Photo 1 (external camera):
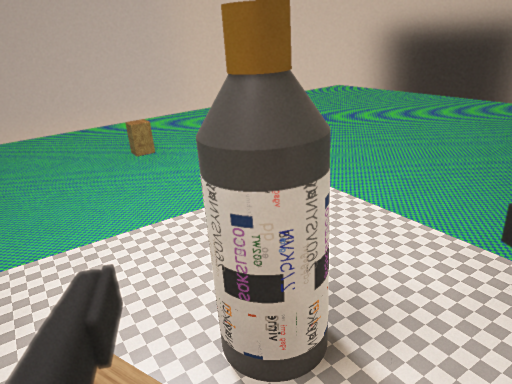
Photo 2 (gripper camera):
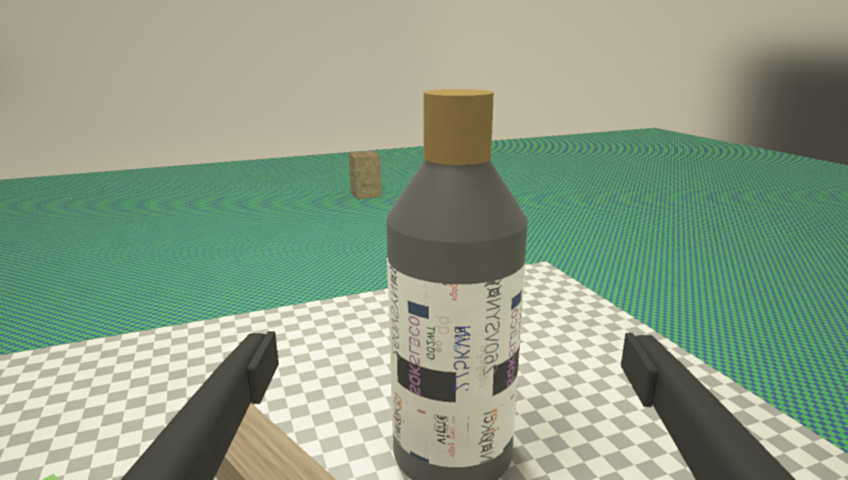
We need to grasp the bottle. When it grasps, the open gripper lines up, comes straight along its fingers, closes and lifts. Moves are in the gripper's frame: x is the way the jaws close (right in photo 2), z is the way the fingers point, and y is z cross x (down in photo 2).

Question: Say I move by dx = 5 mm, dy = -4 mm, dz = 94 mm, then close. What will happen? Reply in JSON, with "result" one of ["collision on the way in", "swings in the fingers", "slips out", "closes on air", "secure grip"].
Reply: {"result": "secure grip"}

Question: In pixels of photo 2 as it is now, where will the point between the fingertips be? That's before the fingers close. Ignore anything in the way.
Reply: [454, 221]

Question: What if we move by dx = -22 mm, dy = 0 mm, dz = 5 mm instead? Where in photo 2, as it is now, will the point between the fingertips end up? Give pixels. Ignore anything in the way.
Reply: [369, 338]
